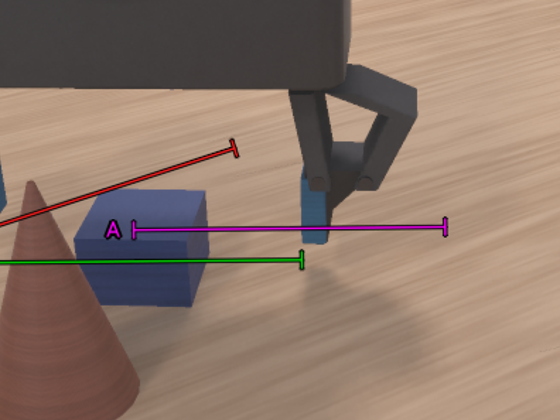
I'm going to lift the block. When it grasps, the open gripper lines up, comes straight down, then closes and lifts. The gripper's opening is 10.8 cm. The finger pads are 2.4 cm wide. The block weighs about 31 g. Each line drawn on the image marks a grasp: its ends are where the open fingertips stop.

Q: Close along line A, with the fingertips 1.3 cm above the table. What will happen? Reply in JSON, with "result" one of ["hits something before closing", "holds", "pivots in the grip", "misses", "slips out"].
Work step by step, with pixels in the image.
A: Open fingertips: [133, 230] and [445, 226]
Way in: a finger hits the block at [120, 216].
Answer: {"result": "hits something before closing"}
